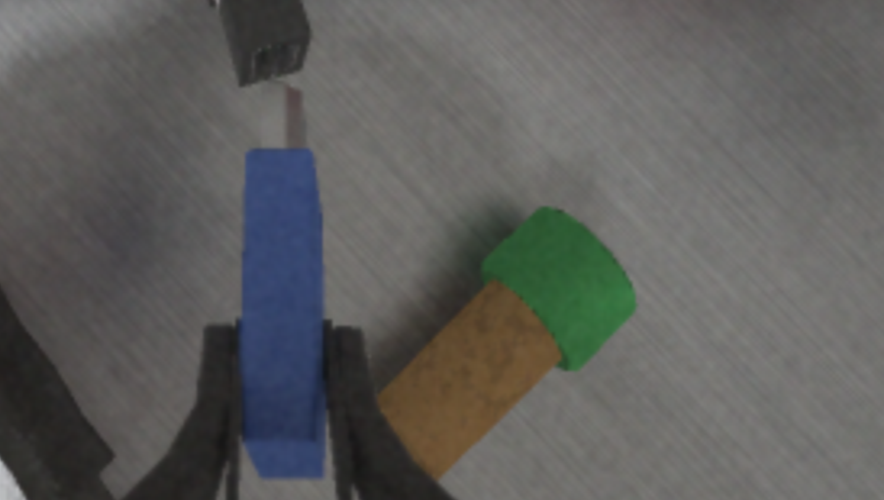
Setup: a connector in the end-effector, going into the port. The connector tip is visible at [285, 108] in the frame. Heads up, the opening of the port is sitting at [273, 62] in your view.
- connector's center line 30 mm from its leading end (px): [285, 385]
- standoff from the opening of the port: 0.005 m
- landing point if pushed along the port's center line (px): [274, 66]
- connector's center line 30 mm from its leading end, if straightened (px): [363, 382]

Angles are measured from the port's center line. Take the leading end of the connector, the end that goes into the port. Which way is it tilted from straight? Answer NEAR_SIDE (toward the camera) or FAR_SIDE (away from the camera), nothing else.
FAR_SIDE

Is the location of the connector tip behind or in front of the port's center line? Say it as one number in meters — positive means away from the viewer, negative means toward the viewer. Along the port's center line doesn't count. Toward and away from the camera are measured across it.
+0.002

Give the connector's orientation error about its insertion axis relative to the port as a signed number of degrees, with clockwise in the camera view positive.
-6°

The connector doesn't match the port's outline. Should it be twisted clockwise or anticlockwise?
clockwise

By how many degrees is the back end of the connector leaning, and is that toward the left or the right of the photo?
15°, toward the left.

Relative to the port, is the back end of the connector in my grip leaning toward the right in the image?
No
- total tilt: 21°
